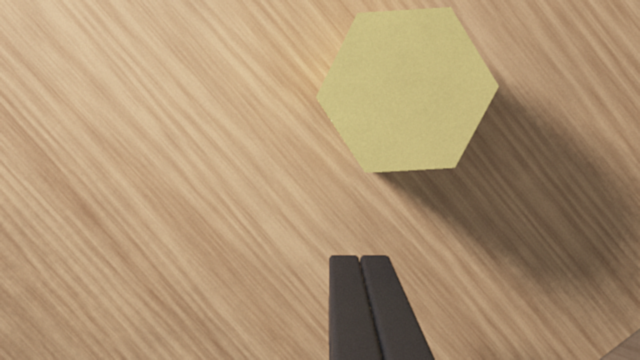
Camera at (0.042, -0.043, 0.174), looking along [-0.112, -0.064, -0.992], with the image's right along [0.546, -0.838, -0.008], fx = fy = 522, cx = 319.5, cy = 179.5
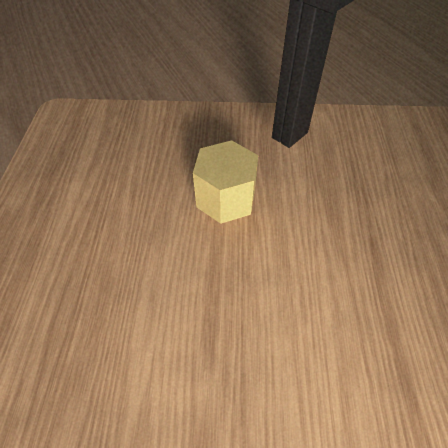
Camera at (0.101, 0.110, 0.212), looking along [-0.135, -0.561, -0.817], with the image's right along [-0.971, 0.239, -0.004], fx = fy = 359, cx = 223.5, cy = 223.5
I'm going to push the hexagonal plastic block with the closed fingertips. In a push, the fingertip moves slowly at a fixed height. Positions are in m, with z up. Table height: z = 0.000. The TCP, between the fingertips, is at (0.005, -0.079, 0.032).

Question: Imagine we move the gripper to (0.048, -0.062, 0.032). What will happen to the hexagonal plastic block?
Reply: It slides along with almost no turn.

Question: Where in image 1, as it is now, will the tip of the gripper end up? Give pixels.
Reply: (395, 133)

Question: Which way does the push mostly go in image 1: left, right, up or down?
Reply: up

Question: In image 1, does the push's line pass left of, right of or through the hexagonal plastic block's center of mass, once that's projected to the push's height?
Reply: Through it
